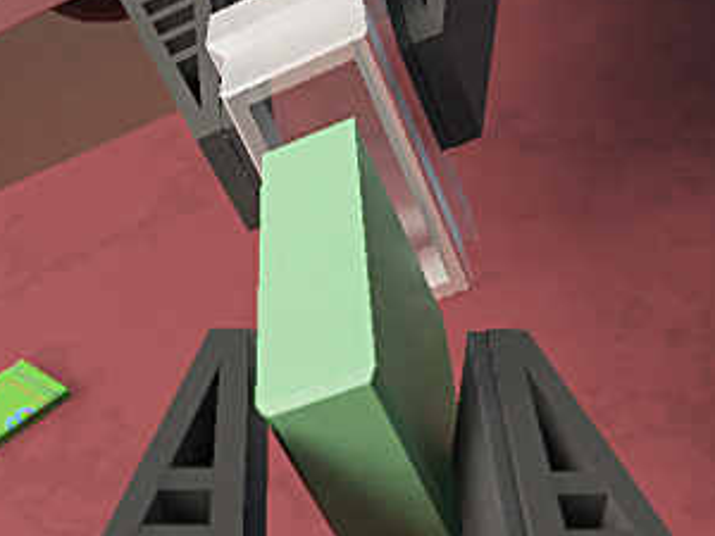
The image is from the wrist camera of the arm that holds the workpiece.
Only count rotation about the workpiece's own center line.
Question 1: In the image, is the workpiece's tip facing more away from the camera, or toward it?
away
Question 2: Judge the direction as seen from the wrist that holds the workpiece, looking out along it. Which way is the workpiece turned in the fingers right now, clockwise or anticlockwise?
anticlockwise
